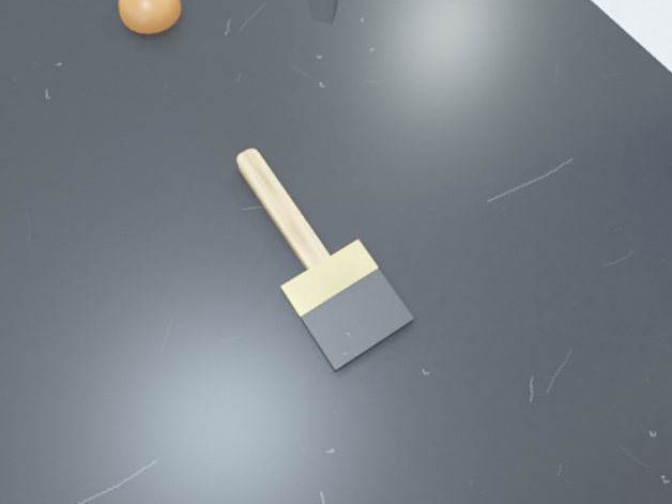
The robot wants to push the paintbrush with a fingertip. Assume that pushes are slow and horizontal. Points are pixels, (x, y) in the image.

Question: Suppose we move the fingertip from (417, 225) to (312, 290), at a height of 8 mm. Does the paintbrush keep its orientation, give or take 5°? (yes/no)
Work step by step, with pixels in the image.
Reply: In the image, it goes mostly left.
The center of mass is at (323, 271).
The push's line passes below the center of mass.
Pushing left, below the center of mass, turns it clockwise.
Answer: no
